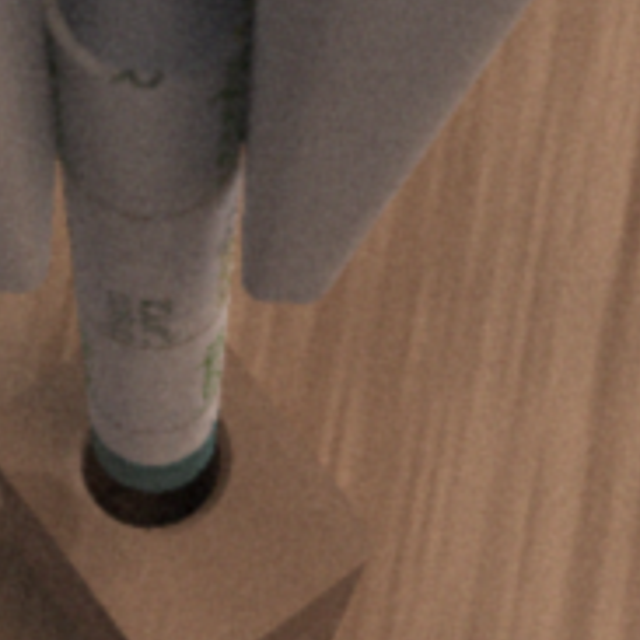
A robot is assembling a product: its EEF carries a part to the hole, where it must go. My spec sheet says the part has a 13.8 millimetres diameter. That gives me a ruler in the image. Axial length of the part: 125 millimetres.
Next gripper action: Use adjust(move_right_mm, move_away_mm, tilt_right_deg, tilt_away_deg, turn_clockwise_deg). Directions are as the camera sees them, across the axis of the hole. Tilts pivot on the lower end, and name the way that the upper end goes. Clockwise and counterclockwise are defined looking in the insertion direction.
adjust(-0.4, -0.5, 0, 0, 0)
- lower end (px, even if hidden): (153, 433)
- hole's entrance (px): (150, 457)
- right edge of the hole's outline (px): (221, 455)
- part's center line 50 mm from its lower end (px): (152, 282)
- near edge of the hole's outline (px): (152, 526)
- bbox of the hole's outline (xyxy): [79, 389, 221, 526]
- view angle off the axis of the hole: 15 degrees
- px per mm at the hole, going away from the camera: 8.4
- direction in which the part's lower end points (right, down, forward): [0.02, 0.24, 0.97]
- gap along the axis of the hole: 8 mm
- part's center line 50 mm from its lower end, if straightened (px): (148, 280)
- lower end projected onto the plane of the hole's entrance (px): (154, 453)
